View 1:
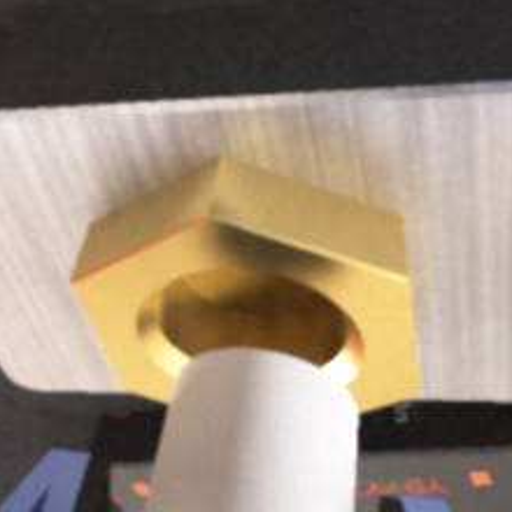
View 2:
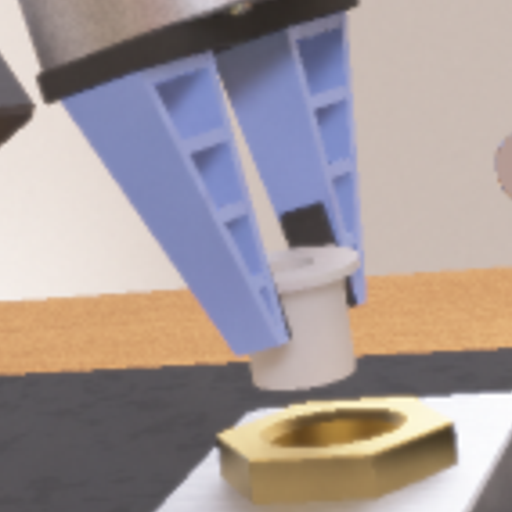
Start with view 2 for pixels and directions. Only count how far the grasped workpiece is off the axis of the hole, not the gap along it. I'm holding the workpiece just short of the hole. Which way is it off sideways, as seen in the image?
Left.

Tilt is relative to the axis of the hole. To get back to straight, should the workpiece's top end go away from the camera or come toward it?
Away

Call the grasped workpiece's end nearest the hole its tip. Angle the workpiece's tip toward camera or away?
toward

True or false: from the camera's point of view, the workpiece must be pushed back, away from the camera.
False

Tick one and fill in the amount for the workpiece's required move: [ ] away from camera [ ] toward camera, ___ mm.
Toward camera, 5 mm

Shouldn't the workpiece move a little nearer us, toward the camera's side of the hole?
Yes
